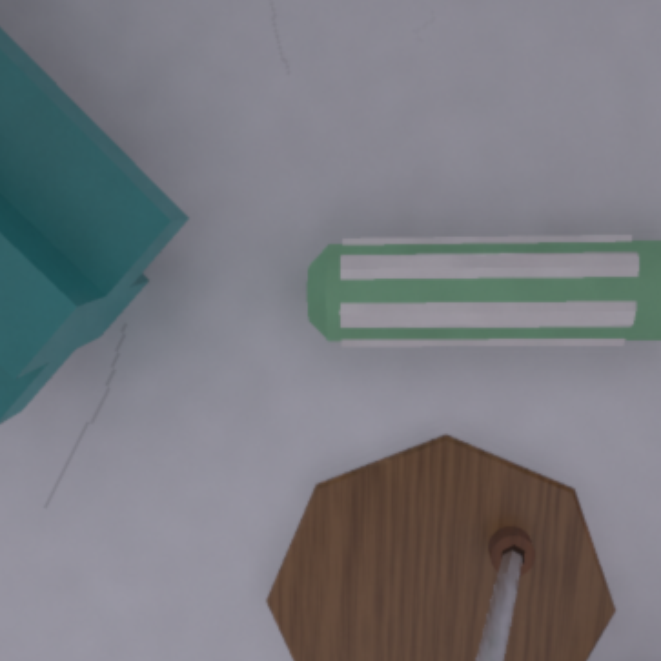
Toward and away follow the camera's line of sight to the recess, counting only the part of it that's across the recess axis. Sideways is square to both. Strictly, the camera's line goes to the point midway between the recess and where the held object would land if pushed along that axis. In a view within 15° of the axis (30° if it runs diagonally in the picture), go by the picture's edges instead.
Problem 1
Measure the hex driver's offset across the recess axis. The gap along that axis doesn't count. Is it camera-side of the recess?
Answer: Yes.
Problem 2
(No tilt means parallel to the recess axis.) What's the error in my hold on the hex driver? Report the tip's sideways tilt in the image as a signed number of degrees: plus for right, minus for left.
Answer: 10.5°
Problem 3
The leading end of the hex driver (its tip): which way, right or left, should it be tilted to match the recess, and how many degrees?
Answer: Left, 10.5°
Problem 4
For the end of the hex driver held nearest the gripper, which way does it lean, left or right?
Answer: left
